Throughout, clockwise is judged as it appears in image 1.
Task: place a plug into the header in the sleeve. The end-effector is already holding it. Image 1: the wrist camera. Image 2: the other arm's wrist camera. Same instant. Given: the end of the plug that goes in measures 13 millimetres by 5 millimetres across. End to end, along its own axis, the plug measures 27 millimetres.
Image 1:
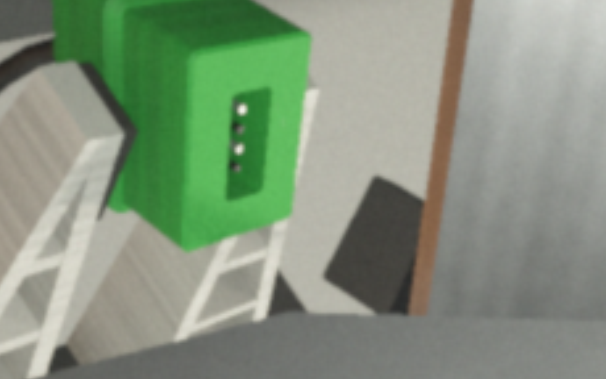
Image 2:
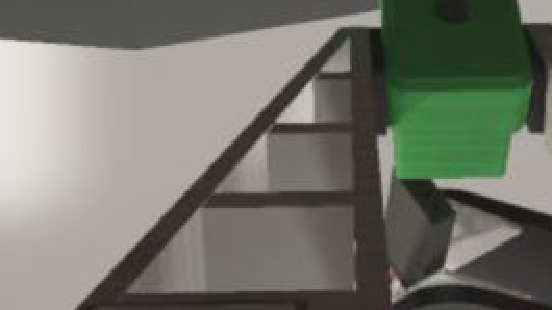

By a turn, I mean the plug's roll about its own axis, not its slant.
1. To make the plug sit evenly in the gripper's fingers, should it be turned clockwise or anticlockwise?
anticlockwise
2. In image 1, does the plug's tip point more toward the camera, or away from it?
away
